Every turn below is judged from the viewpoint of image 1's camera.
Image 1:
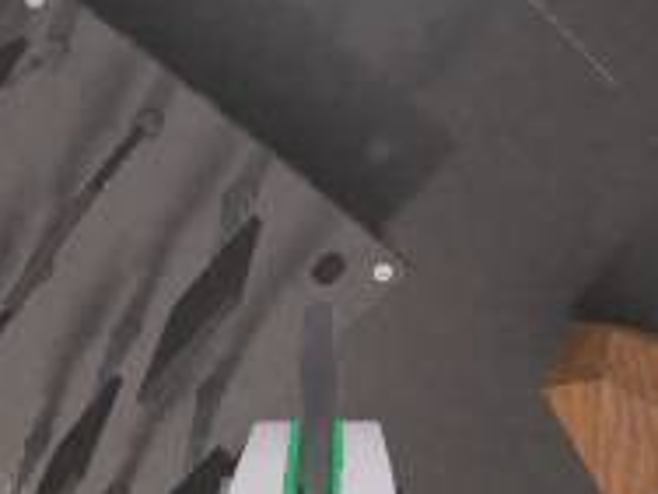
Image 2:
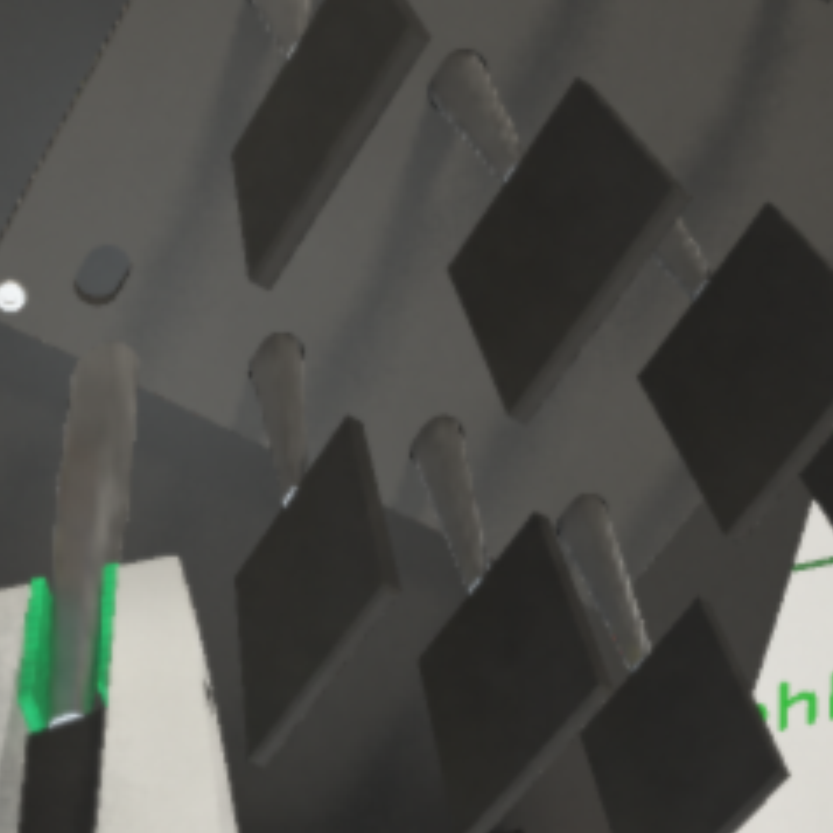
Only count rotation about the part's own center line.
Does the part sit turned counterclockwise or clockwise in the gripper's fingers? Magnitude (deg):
counterclockwise, 12 deg
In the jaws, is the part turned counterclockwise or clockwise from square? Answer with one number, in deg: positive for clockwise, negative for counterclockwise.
-12
